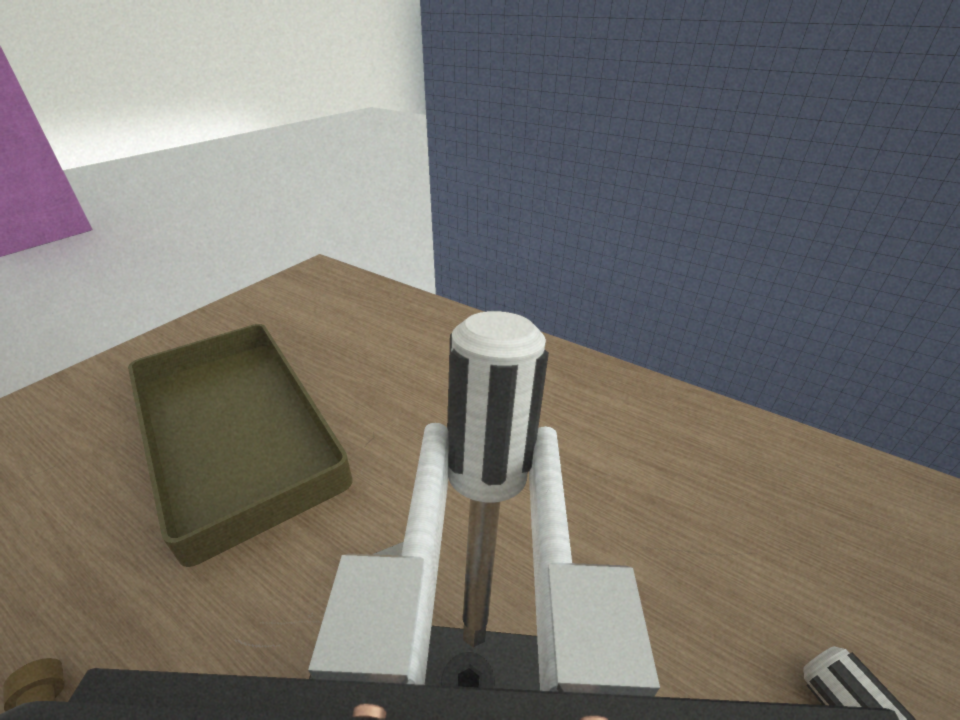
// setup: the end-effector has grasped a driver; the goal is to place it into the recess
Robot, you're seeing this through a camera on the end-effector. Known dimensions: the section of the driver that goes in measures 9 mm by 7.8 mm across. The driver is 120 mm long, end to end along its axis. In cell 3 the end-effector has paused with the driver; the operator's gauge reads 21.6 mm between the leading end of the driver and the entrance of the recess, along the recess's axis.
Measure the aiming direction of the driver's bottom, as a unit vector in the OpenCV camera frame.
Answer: [-0.06, 0.88, 0.46]
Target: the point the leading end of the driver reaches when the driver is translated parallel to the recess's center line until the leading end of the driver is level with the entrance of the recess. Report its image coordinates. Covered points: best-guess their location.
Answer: (473, 660)
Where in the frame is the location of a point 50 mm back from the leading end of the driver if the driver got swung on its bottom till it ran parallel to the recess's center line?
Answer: (474, 559)
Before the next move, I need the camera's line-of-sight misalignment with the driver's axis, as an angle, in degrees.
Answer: 32°
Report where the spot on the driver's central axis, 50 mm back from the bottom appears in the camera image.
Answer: (482, 535)
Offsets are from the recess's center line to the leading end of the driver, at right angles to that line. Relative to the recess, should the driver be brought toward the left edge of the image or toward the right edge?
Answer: It should be brought toward the left edge.
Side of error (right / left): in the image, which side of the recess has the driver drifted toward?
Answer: Right
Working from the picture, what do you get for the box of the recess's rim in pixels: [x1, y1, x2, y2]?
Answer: [456, 667, 479, 695]
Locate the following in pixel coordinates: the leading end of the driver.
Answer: (474, 635)
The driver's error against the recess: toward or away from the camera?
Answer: Away
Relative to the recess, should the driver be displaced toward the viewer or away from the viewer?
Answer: Toward the viewer
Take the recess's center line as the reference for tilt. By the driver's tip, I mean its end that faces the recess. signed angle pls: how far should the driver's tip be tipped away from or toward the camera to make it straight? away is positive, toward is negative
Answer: +9°
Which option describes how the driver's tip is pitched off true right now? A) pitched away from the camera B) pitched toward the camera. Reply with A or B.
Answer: B
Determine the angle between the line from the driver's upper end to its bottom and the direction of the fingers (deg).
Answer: 100°
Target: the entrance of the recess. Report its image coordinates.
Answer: (467, 681)
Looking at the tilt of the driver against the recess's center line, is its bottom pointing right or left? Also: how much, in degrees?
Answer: left, 3°
